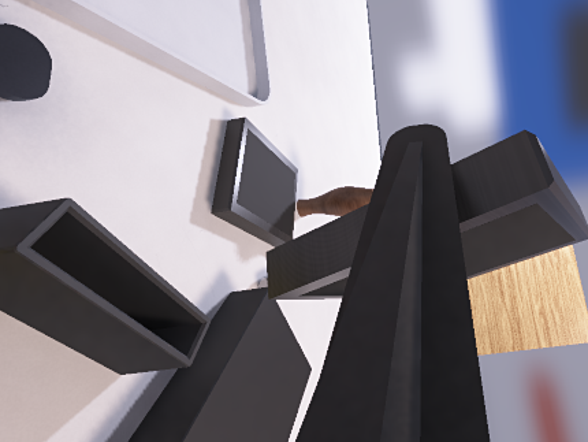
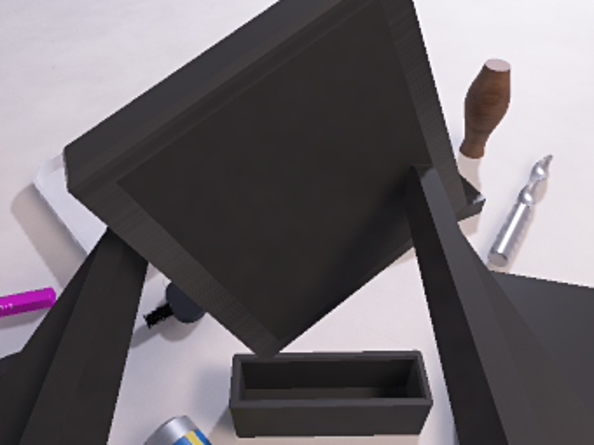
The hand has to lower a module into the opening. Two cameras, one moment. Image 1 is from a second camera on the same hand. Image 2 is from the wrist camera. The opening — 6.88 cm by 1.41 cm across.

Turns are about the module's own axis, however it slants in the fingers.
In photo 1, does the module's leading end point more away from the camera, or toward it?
away

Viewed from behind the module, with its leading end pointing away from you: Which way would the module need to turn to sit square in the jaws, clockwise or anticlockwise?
clockwise

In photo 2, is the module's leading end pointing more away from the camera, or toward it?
away
